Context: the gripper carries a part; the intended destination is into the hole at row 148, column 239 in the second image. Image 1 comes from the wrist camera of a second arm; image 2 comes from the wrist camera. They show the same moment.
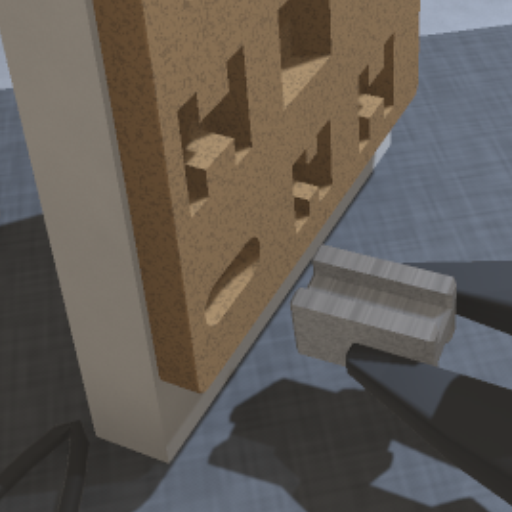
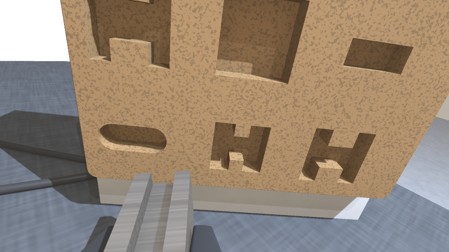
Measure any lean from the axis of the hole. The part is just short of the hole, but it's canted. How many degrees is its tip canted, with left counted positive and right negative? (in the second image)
+3°
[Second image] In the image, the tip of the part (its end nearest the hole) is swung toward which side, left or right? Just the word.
left
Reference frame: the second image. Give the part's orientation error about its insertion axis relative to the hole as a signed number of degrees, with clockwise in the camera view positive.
-8°
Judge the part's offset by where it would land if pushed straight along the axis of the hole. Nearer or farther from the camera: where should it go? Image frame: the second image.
nearer
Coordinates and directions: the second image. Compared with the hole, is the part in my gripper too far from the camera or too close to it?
It's too far from the camera.
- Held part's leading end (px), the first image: (306, 297)
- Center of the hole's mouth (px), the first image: (313, 176)
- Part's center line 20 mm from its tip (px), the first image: (373, 315)
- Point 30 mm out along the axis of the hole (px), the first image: (407, 201)
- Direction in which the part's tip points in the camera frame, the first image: [-0.94, -0.21, 0.27]
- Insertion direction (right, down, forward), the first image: [-0.92, -0.23, 0.32]
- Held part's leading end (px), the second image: (166, 190)
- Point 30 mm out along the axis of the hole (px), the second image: (248, 194)
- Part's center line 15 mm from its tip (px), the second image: (161, 218)
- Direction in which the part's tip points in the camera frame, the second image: [-0.10, -0.44, 0.89]
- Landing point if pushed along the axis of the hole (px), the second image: (171, 173)
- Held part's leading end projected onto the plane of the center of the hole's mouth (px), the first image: (268, 286)
